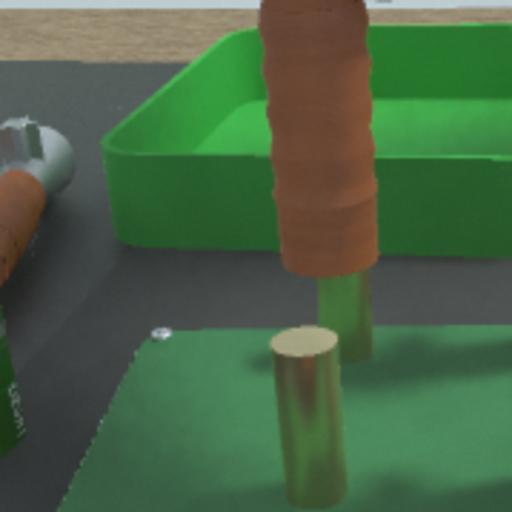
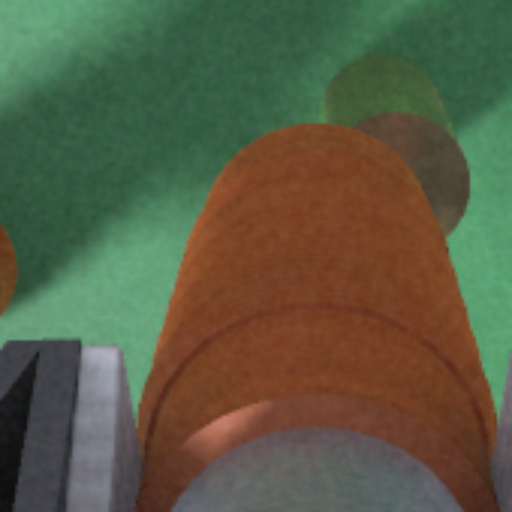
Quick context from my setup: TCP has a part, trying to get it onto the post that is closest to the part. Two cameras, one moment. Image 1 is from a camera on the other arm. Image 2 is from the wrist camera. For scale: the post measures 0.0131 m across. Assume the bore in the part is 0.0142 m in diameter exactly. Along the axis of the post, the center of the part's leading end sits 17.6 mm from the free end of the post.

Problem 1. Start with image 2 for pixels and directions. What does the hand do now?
Shift the part 6.9 mm right. Then guide it straight on.
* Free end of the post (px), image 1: (303, 341)
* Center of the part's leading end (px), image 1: (330, 259)
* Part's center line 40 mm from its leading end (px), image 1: (314, 37)
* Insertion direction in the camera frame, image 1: [0.07, 0.84, 0.53]
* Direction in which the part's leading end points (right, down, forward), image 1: [0.07, 0.84, 0.53]
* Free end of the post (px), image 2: (395, 186)
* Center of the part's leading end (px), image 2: (316, 237)
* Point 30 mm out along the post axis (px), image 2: (415, 281)
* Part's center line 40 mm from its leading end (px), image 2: (316, 424)
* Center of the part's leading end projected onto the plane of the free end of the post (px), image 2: (316, 187)
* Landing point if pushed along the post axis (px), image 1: (336, 345)
